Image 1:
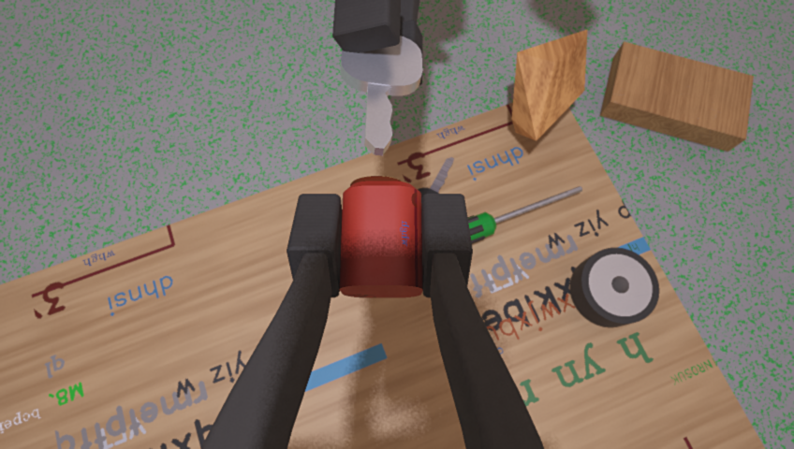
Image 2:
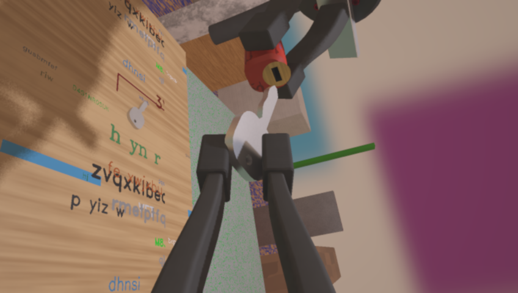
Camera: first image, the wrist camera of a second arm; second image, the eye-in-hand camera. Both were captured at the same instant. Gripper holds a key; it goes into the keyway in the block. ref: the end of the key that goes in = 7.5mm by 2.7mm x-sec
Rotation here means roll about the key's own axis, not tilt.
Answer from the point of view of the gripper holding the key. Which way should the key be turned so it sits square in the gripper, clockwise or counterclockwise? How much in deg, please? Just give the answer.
Clockwise, 30 degrees
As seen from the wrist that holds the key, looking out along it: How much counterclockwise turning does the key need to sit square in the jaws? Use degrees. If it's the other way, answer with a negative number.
-30
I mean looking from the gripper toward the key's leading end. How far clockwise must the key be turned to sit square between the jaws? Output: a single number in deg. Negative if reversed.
+30
